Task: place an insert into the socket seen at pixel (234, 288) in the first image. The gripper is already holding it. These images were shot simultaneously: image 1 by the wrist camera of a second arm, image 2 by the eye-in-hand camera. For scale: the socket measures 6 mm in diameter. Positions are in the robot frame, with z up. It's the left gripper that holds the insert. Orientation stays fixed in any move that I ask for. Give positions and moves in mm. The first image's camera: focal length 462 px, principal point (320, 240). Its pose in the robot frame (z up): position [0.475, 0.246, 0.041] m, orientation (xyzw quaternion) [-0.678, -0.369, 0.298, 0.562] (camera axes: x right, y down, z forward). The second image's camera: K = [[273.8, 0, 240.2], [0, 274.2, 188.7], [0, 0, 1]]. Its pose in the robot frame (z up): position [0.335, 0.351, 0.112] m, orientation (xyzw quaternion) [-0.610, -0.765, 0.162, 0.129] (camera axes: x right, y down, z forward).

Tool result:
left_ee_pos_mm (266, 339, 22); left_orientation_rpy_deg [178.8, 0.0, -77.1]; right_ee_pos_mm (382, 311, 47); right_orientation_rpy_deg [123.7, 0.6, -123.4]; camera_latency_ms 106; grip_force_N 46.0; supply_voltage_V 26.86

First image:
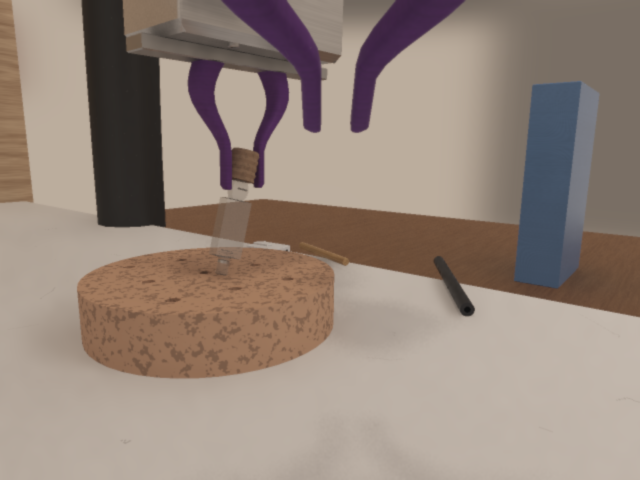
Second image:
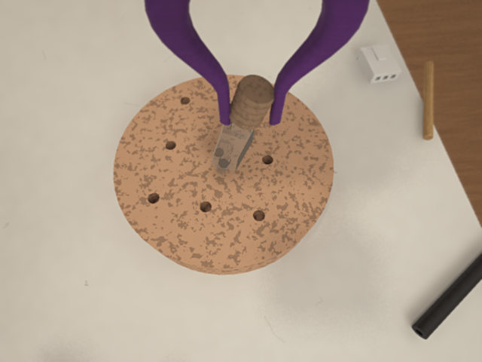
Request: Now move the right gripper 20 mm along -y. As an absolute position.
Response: (382, 291, 47)
